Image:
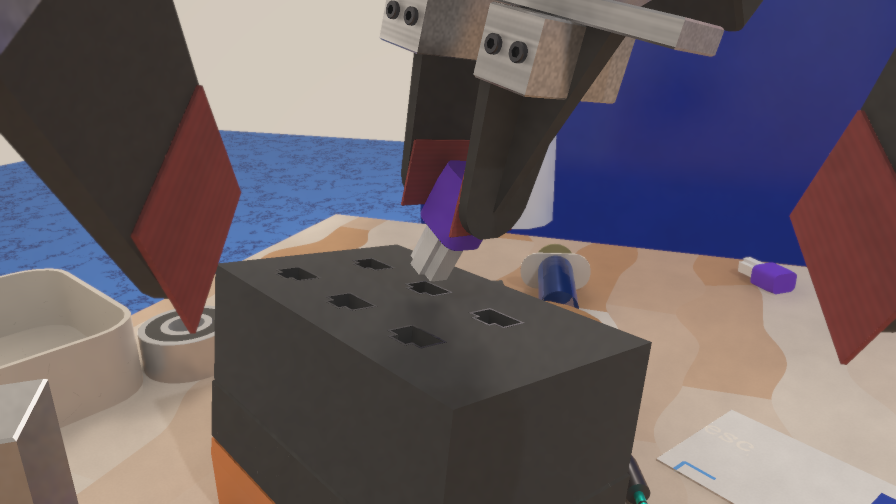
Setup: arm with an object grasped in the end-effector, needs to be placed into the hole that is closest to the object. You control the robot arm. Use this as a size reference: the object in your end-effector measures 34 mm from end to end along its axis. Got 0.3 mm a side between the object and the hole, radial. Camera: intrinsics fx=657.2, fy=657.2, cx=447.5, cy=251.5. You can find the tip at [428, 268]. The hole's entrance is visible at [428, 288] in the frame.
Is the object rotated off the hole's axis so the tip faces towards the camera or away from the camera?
away
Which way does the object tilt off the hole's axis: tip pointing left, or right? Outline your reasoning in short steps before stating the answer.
Tip at [428, 268]
10 mm back along its center line: [441, 243]
If it were straight, that would be at [431, 236]
The difference has a component of 11.1 px right
At about 3.34 px/mm, that's 11.1 / 3.34 = 3.3 mm
Its rear end leans asin(3.3 / 10) = 19° that way, so its tip points left
=> left
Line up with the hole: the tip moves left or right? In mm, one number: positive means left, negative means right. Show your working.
Tip at [428, 268], hole at [428, 288]
Gap along the axis ≈ 7.5 mm
Pushed straight in, it lands at [426, 291]
Its miss has a component of 2.3 px left
Scale that way ≈ 3.21 px/mm
Offset = 2.3 / 3.21 = 0.7 mm
=> -0.7
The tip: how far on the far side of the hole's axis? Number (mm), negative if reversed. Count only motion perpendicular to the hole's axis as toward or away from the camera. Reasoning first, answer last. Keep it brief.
Tip at [428, 268], hole at [428, 288]
Gap along the axis ≈ 7.5 mm
Pushed straight in, it lands at [426, 291]
Its miss has a component of 3.7 px towards the camera
Scale that way ≈ 0.96 px/mm
Offset = 3.7 / 0.96 = 3.9 mm
=> -3.9
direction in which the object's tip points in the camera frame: [-0.42, 0.74, 0.52]
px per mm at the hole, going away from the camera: 0.9
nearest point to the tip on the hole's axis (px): [430, 265]
